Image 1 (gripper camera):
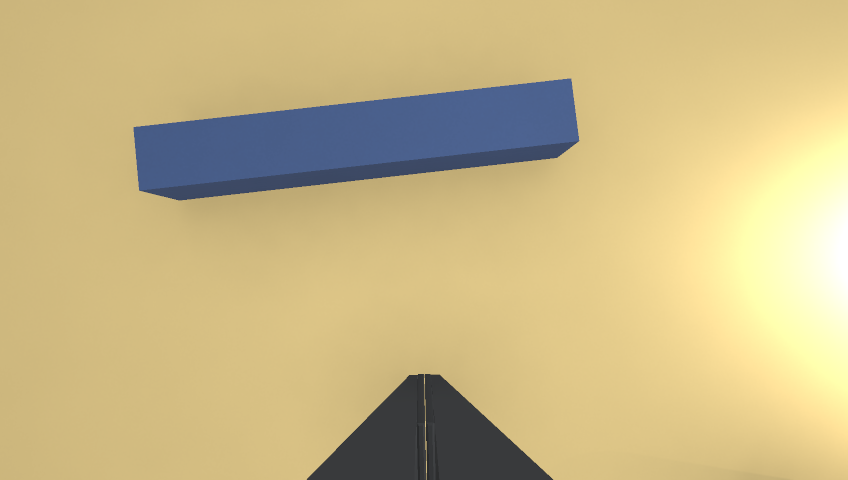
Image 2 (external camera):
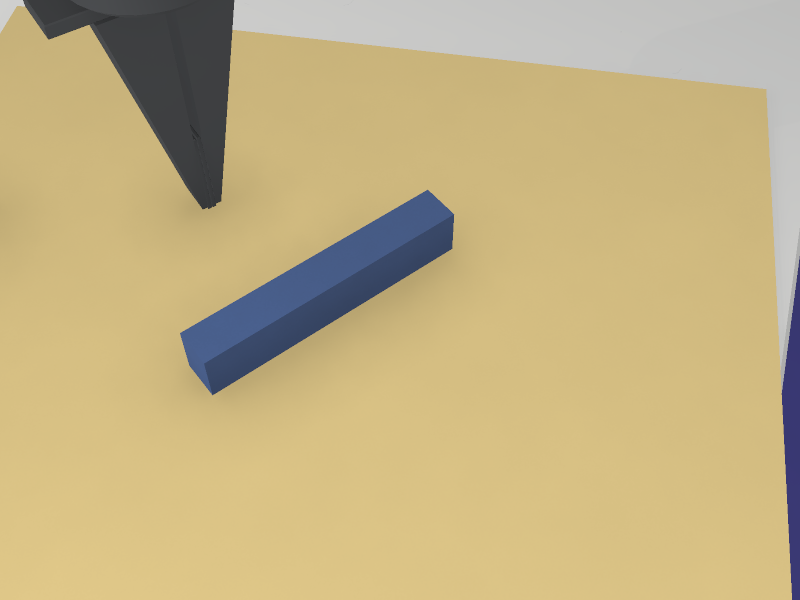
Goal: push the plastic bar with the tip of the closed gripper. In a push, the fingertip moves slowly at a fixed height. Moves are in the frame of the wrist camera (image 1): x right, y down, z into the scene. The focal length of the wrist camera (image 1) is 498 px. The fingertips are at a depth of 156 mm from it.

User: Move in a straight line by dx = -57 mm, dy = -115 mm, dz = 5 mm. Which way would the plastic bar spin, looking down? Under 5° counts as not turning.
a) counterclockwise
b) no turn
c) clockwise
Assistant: c

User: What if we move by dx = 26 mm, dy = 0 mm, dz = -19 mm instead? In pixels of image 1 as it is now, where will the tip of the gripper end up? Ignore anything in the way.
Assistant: [518, 421]

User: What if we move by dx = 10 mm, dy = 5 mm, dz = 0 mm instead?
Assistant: [458, 416]
